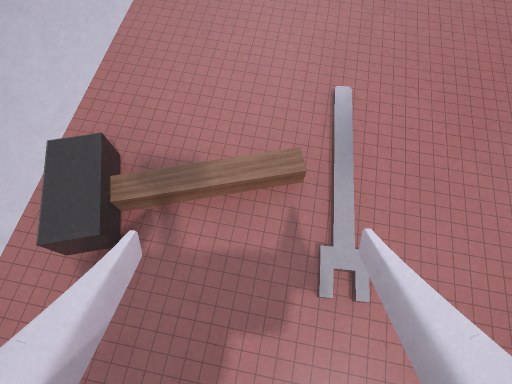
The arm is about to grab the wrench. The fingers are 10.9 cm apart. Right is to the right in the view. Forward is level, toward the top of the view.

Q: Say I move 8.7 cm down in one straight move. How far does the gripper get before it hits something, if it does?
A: About 7.4 cm
